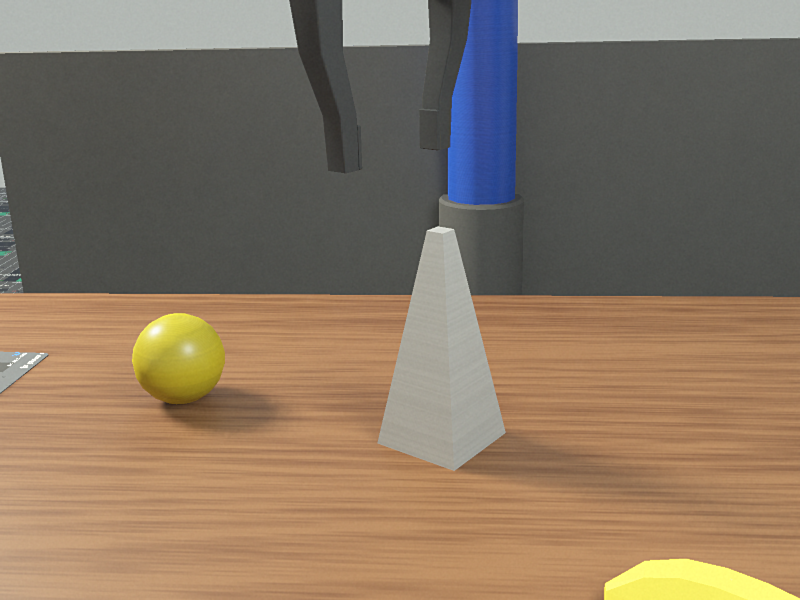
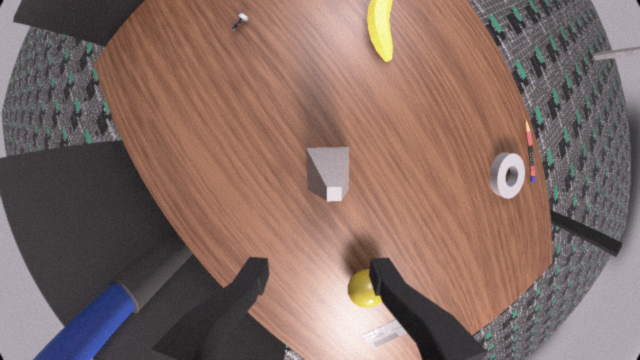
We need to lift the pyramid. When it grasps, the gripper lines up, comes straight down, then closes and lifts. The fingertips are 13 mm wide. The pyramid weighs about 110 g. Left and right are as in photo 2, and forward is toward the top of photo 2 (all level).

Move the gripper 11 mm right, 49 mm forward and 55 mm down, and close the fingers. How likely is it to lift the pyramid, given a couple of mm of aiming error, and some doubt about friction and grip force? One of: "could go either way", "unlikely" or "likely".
likely

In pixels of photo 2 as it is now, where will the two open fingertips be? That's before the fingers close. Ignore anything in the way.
(293, 173) and (373, 173)

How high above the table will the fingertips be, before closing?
93 mm
